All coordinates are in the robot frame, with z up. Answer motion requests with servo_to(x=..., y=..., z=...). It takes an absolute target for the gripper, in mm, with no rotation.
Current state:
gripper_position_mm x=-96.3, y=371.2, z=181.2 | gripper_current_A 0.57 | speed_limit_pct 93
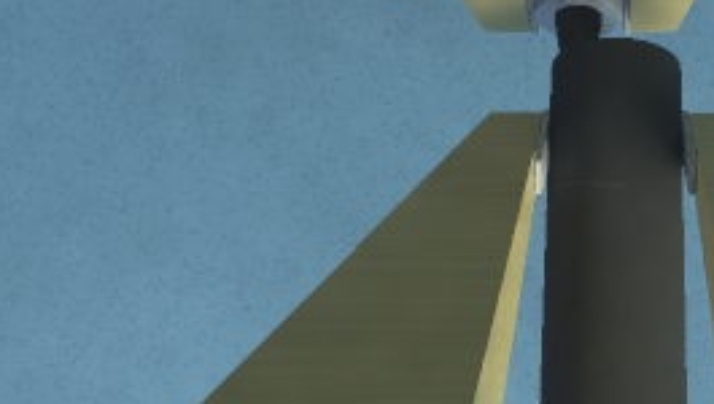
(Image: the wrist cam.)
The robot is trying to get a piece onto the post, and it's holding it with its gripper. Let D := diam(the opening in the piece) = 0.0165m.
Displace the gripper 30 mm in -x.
servo_to(x=-126.3, y=371.2, z=181.2)
